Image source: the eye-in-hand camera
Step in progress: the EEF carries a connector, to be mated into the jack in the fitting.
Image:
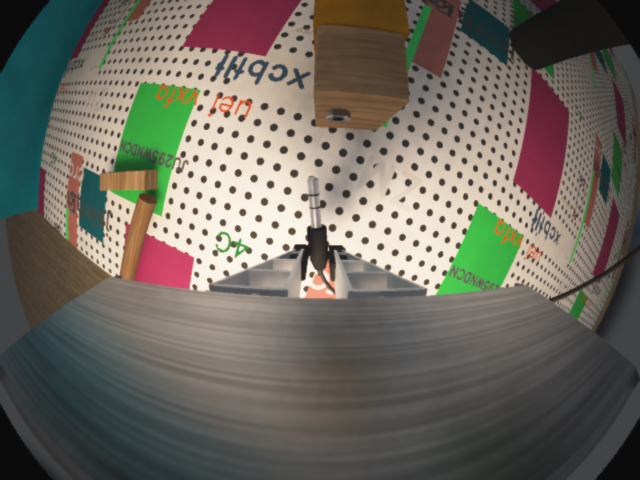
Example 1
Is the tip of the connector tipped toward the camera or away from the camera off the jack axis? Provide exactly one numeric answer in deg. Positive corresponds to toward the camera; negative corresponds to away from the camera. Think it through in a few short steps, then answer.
Tip at (312, 177)
50 mm back along its center line: (318, 256)
If it were straight, that would be at (311, 263)
The difference has a component of 5.3 px away from the camera
At about 0.55 px/mm, that's 5.3 / 0.55 = 9.6 mm
Its rear end leans asin(9.6 / 50) = 11° that way, so its tip points toward the camera
Answer: 11
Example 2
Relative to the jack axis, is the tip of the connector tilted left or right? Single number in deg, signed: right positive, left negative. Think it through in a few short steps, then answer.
Tip at (312, 177)
50 mm back along its center line: (318, 256)
If it were straight, that would be at (311, 263)
The difference has a component of 7.2 px right
At about 1.63 px/mm, that's 7.2 / 1.63 = 4.4 mm
Its rear end leans asin(4.4 / 50) = 5° that way, so its tip points left
Answer: -5
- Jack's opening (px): (338, 118)
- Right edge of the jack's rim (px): (344, 119)
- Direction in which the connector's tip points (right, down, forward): [-0.06, -0.90, -0.43]
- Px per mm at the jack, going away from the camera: 0.5
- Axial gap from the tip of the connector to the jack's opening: 34.7 mm
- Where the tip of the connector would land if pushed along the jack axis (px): (314, 117)
